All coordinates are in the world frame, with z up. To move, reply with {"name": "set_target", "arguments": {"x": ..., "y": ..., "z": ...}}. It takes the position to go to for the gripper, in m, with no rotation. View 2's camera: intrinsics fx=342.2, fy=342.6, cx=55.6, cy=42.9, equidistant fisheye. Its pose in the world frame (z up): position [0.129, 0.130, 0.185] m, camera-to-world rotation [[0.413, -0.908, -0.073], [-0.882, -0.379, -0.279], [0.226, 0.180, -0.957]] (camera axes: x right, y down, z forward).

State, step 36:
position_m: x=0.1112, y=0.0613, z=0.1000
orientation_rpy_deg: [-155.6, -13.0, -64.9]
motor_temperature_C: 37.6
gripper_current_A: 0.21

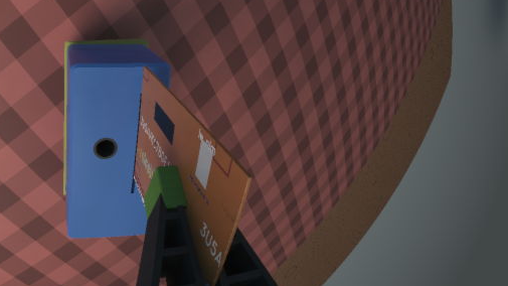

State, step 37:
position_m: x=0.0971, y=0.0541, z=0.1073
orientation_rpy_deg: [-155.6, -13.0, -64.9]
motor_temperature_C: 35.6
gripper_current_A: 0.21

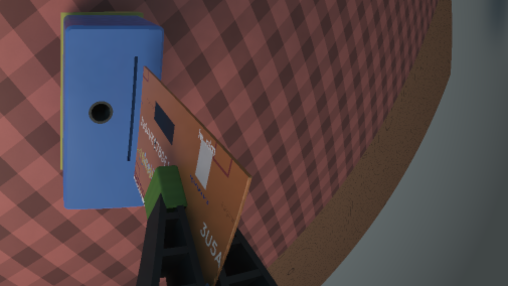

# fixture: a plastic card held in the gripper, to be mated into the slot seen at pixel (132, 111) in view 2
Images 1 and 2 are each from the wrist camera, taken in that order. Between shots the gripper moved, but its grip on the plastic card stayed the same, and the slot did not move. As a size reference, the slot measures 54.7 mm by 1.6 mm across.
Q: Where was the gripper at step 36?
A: x=0.1112, y=0.0613, z=0.1000
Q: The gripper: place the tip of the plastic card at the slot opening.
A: {"name": "set_target", "arguments": {"x": 0.0987, "y": 0.0505, "z": 0.0915}}
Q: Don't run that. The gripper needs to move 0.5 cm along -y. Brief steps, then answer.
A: Now at x=0.0971, y=0.0541, z=0.1073
Move by x=0.0000, y=-0.0050, z=0.0000
x: 0.0971 + 0.0000 = 0.0971
y: 0.0541 - 0.0050 = 0.0491
z: 0.1073 + 0.0000 = 0.1073
=> {"name": "set_target", "arguments": {"x": 0.0971, "y": 0.0491, "z": 0.1073}}
